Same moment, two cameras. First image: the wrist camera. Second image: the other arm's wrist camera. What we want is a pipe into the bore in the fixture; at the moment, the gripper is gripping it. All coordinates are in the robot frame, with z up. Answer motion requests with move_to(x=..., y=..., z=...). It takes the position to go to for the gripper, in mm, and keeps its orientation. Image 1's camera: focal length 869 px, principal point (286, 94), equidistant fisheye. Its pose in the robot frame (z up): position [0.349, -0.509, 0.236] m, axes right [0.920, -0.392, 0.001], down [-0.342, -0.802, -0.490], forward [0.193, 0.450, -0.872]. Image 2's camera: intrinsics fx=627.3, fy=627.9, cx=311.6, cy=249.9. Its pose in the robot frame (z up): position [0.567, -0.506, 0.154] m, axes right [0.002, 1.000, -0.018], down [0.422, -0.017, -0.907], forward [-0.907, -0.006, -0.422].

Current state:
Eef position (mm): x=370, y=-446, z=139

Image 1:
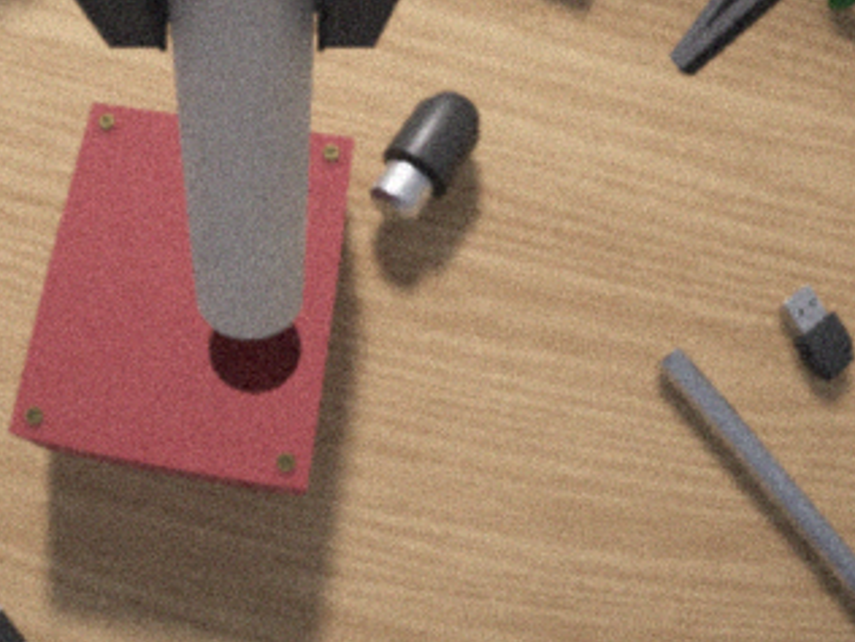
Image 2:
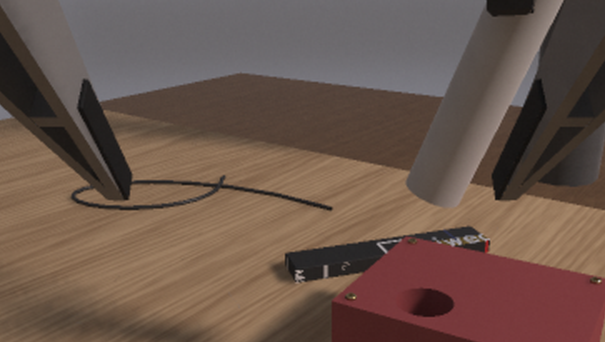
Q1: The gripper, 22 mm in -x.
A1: move_to(x=348, y=-446, z=139)
